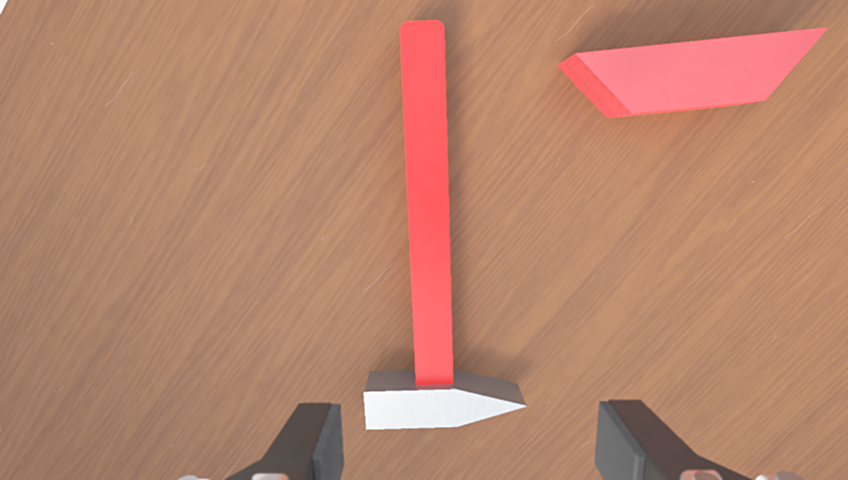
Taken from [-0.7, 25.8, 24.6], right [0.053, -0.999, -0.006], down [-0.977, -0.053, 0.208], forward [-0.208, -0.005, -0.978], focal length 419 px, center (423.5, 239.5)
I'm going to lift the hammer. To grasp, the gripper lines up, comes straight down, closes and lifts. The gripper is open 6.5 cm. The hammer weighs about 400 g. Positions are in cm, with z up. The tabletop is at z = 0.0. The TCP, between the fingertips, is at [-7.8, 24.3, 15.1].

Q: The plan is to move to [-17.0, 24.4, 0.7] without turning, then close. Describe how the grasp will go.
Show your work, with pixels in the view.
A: Open fingertips: [384, 412] and [485, 411]
Their height above the table: 0.7 cm
Way in: a finger hits the hammer at [493, 415].
Answer: A finger hits the hammer on the way in.

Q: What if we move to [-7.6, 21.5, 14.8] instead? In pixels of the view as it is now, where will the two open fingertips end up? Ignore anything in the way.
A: [451, 425] and [697, 423]

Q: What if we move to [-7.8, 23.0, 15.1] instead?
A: [394, 436] and [647, 434]

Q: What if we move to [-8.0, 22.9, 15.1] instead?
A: [396, 445] and [647, 442]
